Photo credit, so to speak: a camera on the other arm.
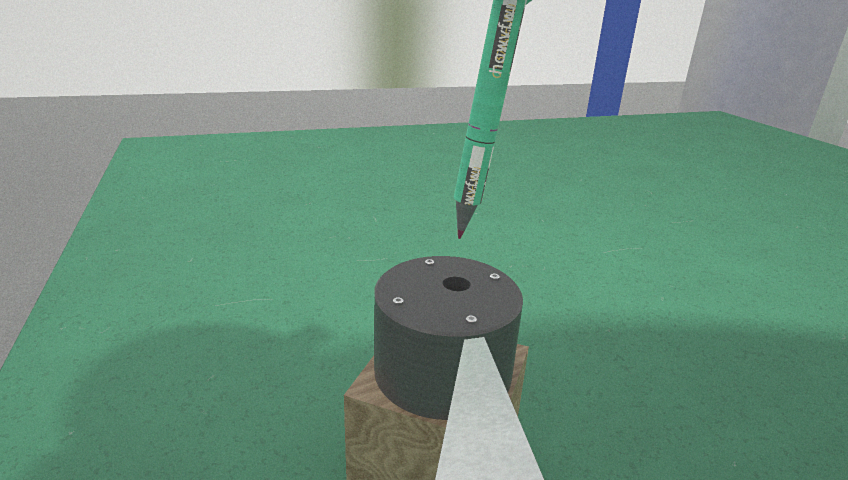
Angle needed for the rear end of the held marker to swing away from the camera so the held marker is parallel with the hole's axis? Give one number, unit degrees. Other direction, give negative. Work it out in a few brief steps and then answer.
If it were straight, the held marker would be seen about 64° from end-on
It's seen about 66° from end-on
Its rear end leans 66 - 64 = 2° further from the camera, so its leading end points nearer to the camera
So: -2
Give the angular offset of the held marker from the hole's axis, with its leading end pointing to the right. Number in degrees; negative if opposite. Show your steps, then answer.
Leading end at (459, 238)
50 mm back along its center line: (484, 118)
If it were straight, that would be at (468, 117)
The difference has a component of 16.1 px to the right
At about 2.7 px/mm, that's 16.1 / 2.7 = 6.0 mm
Its rear end leans asin(6.0 / 50) = 7° that way, so its leading end points to the left
So: -7
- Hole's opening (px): (456, 283)
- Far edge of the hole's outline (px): (457, 276)
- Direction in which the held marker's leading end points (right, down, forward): [-0.16, 0.89, 0.42]
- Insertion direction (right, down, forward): [-0.04, 0.89, 0.44]
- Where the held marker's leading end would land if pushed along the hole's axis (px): (455, 285)
